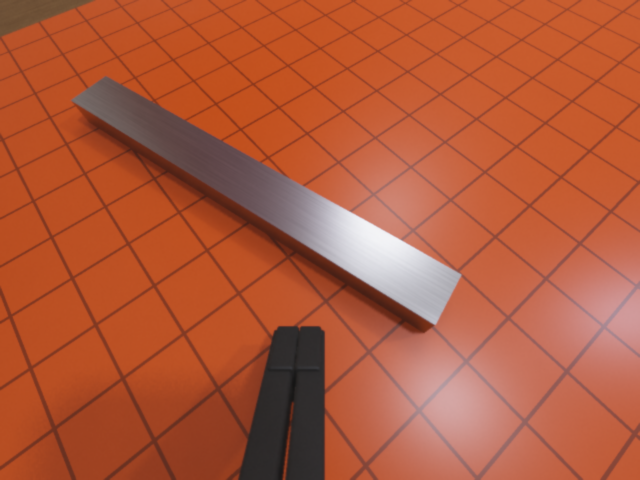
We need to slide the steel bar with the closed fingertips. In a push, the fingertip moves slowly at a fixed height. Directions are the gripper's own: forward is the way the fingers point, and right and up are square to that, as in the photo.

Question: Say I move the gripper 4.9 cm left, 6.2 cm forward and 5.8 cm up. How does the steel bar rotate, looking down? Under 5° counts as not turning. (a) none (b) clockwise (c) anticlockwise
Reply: a

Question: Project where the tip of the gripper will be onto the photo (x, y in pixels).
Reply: (210, 169)

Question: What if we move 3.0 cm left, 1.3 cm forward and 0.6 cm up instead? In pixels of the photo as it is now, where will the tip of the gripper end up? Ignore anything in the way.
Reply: (230, 308)
